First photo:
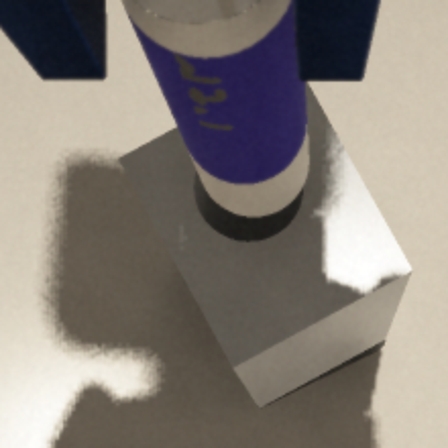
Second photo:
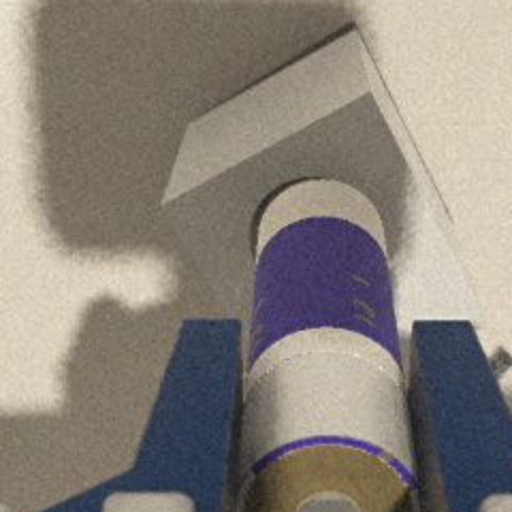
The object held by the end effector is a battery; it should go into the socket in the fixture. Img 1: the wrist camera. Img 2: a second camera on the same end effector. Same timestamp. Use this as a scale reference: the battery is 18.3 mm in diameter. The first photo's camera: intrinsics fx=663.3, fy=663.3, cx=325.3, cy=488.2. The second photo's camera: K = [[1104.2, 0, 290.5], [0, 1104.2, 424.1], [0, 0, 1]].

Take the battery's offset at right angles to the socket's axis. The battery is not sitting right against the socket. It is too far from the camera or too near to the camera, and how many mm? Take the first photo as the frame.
Too far from the camera, by 1.5 mm.

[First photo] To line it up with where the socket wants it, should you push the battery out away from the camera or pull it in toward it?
Pull in

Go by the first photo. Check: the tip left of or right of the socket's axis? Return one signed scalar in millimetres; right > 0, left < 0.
1.7

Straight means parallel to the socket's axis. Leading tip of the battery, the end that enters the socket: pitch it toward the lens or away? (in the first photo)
Toward the lens

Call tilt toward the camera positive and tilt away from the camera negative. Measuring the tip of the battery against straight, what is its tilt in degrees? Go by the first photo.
-4°
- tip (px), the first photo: (253, 161)
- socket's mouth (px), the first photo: (248, 187)
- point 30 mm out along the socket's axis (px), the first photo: (222, 74)
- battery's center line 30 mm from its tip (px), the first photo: (226, 48)
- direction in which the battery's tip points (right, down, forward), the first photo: [0.00, -0.05, 1.00]
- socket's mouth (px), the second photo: (311, 237)
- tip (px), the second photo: (321, 238)
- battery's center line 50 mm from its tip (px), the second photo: (325, 429)
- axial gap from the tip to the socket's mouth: 5.2 mm
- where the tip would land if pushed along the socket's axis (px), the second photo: (320, 226)
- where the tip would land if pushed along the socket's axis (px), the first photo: (256, 176)
